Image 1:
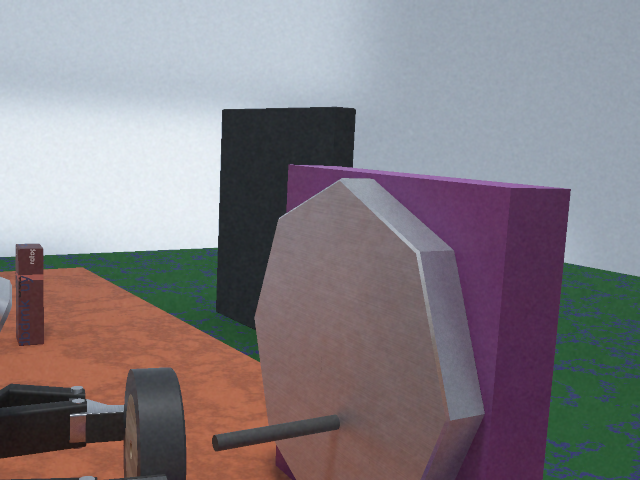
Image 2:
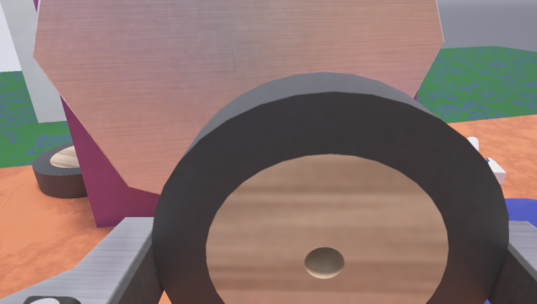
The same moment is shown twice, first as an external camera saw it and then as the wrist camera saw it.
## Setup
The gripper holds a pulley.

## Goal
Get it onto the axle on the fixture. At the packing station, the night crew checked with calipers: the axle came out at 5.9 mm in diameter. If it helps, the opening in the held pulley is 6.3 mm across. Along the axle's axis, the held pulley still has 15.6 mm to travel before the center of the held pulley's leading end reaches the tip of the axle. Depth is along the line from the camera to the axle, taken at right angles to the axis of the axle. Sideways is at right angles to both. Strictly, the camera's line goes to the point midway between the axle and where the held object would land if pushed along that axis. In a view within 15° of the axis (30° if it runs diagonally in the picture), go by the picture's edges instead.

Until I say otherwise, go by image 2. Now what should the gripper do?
Swing the pulley's tail end 9° right and 5° away from the camera, pivoting on its leading end. Move the pulley 1.5 mm away from the camera. Then slide it straight on.
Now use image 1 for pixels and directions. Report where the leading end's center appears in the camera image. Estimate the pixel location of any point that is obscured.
(172, 446)
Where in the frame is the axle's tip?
(215, 443)
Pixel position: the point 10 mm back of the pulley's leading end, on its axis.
(143, 448)
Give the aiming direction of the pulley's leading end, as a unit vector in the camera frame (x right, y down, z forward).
[0.94, 0.01, 0.35]
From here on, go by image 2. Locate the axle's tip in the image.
(302, 179)
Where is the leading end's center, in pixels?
(317, 211)
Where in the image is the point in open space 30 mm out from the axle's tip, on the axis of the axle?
(343, 270)
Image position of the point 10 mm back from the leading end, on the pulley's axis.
(321, 245)
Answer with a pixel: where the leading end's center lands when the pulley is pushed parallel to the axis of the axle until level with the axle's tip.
(300, 174)
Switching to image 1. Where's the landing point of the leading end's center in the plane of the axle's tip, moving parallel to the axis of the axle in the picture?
(214, 438)
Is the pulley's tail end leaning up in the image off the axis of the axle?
yes
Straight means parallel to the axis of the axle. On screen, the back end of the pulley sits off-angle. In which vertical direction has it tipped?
Up
